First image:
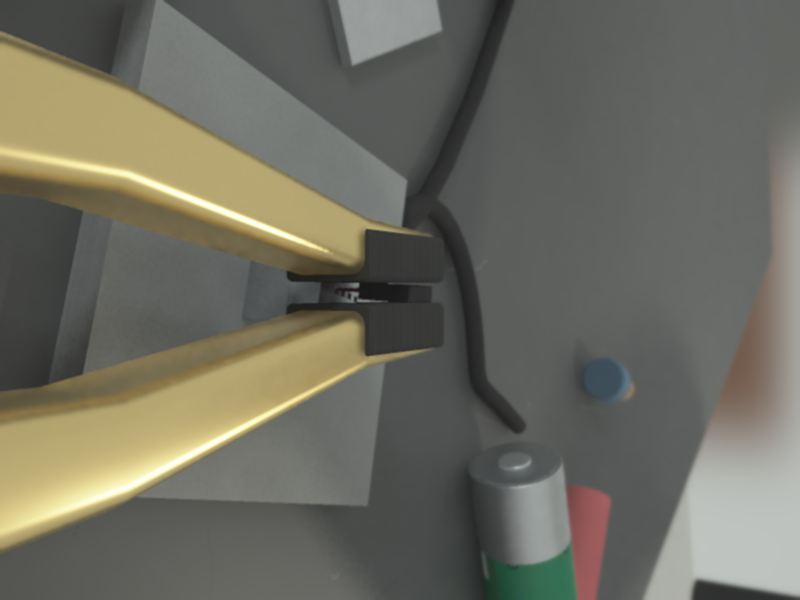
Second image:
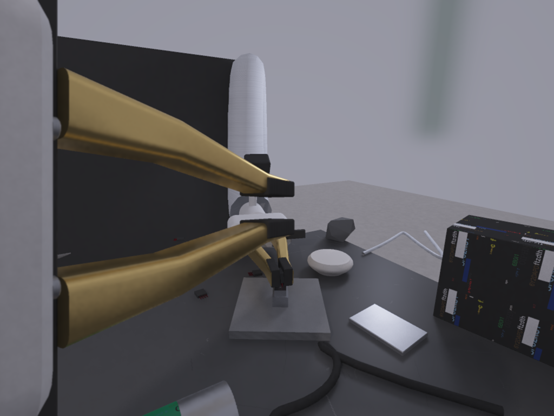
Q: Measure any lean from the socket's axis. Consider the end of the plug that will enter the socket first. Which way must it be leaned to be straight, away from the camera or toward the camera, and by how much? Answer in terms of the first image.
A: Away from the camera, 3°
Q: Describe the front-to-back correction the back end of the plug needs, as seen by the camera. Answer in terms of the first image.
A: Leaning toward the camera
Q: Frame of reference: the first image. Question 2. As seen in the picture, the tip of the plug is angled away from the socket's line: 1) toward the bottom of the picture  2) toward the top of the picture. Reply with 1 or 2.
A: 2
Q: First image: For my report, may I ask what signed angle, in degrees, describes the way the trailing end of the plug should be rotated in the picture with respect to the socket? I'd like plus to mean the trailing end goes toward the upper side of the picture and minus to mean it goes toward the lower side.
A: +4°
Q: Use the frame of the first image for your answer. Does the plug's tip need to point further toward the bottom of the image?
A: Yes
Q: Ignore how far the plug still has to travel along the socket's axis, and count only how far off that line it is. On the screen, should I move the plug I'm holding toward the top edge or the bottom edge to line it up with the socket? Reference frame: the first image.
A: bottom
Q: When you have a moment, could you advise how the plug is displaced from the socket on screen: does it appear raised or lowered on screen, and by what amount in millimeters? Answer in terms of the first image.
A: Raised, 1.2 mm
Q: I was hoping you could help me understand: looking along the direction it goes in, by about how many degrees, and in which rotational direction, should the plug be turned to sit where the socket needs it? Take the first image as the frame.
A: 14° clockwise
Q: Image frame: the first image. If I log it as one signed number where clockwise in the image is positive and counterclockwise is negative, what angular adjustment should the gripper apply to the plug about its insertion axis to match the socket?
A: 14°
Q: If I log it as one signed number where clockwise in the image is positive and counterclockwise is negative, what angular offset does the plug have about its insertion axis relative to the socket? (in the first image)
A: -14°
